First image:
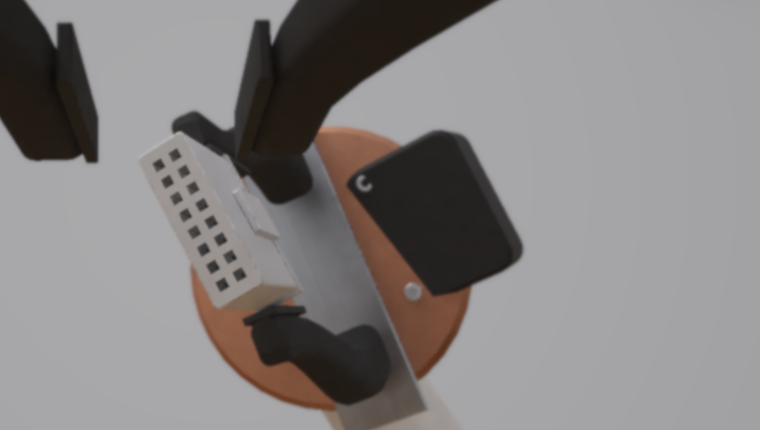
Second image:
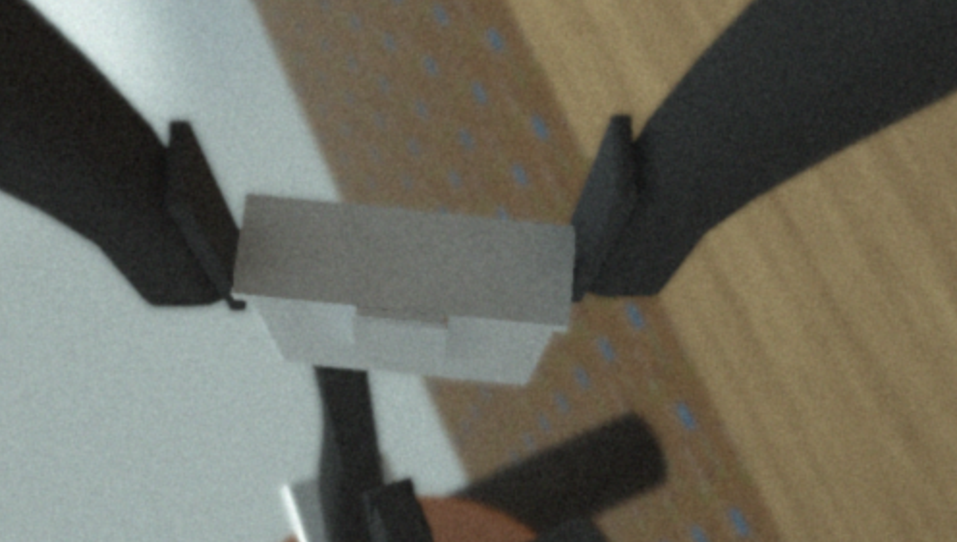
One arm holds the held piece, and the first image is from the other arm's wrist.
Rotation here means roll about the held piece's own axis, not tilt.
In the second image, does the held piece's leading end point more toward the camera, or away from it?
away
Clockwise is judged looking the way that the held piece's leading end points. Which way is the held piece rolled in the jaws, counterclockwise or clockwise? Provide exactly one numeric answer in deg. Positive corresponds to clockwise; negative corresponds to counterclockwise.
7.3
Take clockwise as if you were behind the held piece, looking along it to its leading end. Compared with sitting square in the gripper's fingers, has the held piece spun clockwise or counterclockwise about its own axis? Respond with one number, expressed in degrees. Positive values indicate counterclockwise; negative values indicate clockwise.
-7.3
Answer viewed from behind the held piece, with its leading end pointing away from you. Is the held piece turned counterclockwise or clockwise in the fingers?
clockwise
